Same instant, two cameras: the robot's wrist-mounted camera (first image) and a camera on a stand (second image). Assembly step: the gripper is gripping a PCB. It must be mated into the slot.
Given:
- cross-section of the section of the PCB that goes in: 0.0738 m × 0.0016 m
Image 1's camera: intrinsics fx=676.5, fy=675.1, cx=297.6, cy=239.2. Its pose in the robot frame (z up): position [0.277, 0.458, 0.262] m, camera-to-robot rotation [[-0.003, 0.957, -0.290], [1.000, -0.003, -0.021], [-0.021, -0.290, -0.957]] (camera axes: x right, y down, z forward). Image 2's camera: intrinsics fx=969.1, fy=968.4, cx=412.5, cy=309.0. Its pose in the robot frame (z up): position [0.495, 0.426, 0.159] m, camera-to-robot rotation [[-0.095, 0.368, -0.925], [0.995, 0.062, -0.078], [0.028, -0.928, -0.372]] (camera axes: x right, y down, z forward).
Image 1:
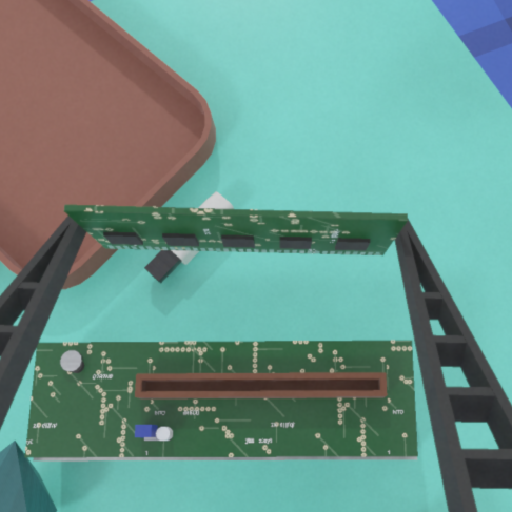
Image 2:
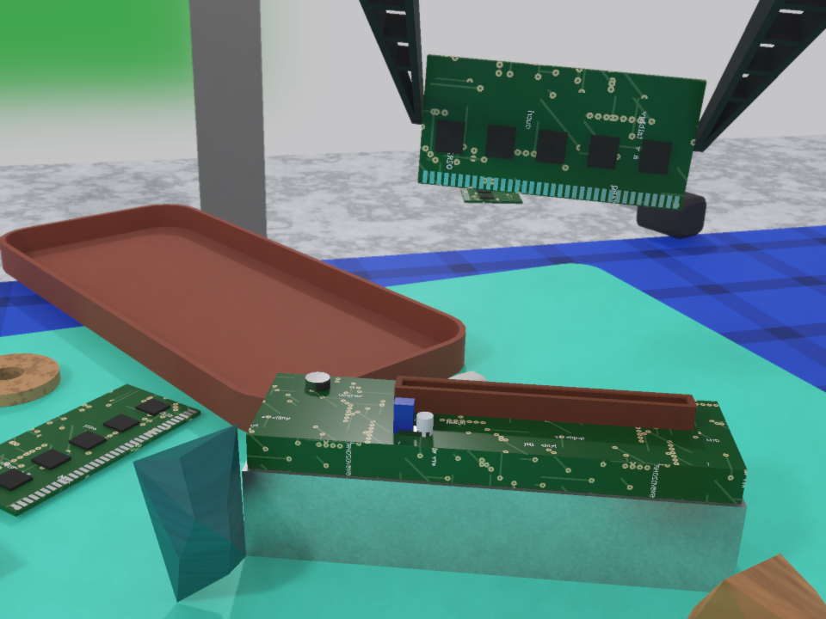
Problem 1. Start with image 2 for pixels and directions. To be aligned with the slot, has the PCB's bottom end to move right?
yes
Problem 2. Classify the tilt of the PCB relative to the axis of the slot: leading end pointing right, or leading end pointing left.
left
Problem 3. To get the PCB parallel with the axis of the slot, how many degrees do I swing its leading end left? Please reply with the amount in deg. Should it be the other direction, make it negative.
-2.8
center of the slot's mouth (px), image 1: [260, 384]
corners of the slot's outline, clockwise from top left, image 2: [403, 379], [686, 397], [688, 403], [402, 384]
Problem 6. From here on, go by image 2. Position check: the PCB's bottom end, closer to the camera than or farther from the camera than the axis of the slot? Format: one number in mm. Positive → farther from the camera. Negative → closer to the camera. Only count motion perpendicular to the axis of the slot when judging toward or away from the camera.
31.6
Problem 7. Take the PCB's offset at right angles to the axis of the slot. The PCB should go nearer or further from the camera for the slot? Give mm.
Nearer, 31.6 mm.
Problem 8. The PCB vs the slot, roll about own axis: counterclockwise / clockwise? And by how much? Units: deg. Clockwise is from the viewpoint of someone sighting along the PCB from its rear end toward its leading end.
clockwise, 1.3°
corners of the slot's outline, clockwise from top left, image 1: [141, 379], [380, 378], [380, 390], [141, 391]
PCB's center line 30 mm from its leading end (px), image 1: [238, 219]
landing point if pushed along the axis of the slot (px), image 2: [535, 343]
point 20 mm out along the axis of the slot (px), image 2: [549, 322]
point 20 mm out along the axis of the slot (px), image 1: [255, 379]
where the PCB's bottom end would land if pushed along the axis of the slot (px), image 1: [258, 287]
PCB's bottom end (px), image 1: [245, 249]
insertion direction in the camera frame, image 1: [0.02, 0.29, 0.96]
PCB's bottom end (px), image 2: [548, 196]
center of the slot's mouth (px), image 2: [543, 391]
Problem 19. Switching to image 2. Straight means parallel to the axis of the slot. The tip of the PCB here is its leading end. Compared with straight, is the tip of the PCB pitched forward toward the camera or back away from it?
The tip is pitched back away from the camera.
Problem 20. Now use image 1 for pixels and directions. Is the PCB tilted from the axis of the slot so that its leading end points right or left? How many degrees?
left, 2.7°
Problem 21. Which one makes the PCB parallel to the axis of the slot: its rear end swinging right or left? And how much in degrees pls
left, 2.7°
